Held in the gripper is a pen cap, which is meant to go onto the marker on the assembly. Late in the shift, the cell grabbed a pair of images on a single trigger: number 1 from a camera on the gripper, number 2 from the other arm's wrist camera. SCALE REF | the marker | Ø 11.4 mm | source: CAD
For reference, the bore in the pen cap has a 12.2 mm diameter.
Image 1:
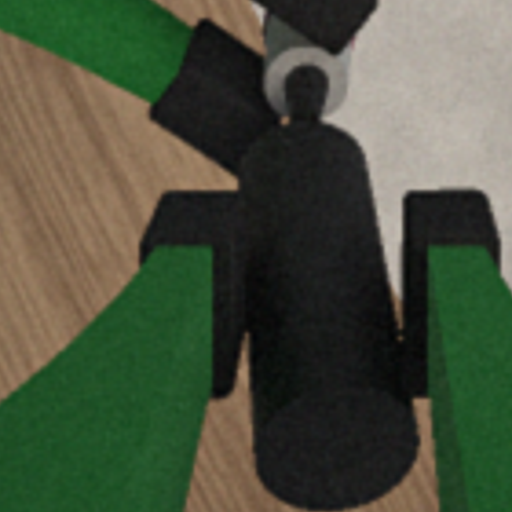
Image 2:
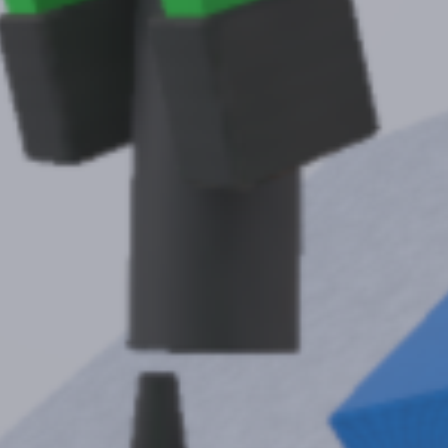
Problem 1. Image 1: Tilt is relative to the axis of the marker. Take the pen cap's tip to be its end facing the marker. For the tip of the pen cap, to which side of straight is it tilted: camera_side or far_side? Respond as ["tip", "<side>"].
["tip", "camera_side"]

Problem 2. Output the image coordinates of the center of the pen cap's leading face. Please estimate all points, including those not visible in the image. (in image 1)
(302, 173)

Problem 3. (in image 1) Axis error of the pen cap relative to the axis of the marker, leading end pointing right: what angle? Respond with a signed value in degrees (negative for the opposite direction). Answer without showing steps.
-6.5

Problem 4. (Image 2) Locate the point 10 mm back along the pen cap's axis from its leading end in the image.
(215, 236)

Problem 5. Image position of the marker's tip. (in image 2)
(157, 375)

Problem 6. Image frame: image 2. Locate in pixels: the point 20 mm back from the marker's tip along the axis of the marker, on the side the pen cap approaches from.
(154, 141)

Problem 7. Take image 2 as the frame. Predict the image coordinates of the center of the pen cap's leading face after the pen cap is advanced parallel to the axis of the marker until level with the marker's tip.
(213, 367)

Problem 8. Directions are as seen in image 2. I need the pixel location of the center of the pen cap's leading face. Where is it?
(213, 351)

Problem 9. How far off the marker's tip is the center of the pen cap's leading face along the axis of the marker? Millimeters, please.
1.3 mm

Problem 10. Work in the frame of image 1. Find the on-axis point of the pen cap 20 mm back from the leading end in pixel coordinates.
(317, 295)

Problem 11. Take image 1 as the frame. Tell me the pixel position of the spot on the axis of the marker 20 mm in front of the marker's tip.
(299, 220)

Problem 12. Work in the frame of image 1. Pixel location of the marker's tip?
(304, 122)

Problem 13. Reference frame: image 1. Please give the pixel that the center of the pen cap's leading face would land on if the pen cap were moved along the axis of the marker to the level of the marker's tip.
(302, 167)

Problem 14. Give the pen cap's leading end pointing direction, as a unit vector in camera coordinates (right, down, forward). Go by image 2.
[-0.02, 0.98, -0.22]

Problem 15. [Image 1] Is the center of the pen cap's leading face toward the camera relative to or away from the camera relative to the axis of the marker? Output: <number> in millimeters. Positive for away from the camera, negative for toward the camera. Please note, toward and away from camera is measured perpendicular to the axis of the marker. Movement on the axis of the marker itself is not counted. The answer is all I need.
+5.8

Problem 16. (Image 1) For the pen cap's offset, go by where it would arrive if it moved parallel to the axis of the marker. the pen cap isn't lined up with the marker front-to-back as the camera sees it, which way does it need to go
forward, toward the camera

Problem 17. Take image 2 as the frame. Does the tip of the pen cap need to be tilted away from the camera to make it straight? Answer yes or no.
yes
